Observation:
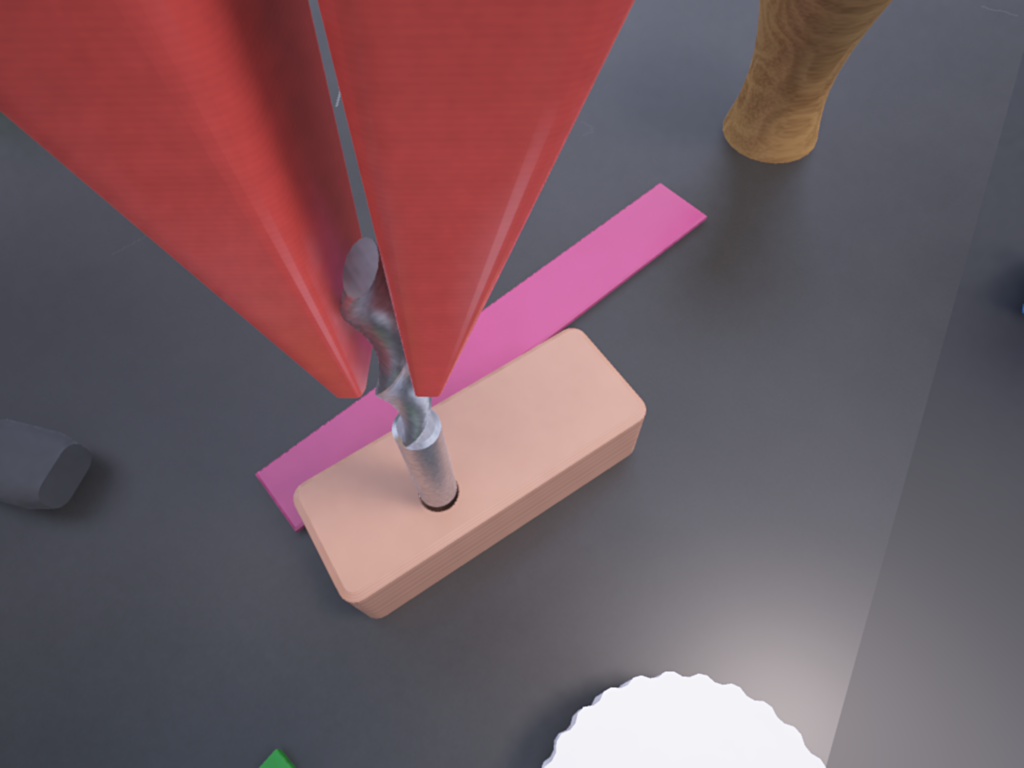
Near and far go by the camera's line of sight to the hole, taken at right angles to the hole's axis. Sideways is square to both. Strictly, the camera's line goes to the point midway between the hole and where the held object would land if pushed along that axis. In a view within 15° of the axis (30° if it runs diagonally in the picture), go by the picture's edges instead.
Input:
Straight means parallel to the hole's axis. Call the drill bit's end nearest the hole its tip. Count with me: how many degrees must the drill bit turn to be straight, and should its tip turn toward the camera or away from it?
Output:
2.5 degrees, toward the camera.
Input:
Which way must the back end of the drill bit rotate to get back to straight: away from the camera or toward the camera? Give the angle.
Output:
Away from the camera, 2.5°
